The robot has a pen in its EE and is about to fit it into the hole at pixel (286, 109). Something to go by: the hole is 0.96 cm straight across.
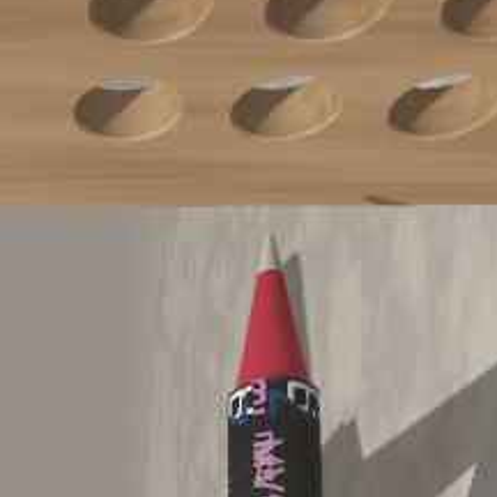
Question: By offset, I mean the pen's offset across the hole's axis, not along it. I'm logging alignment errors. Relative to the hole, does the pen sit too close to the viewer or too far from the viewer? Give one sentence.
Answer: It sits too far from the viewer.
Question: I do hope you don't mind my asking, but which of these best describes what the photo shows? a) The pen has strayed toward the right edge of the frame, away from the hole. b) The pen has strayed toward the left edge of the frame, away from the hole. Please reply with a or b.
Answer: b
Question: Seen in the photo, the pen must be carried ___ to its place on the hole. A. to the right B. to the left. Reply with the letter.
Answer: A
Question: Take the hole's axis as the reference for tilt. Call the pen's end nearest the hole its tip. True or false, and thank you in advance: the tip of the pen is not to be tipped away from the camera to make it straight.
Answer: True
